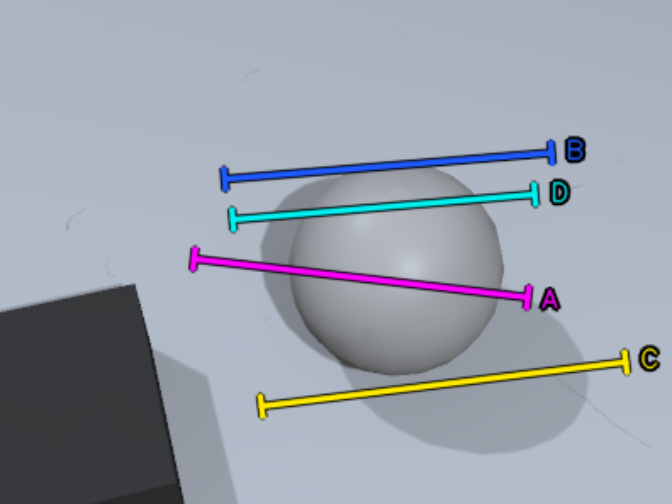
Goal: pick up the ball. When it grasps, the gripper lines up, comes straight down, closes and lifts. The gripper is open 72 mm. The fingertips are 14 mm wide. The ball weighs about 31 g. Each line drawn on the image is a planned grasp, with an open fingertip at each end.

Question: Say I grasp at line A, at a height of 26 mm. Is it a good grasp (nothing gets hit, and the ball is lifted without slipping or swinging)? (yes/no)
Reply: yes
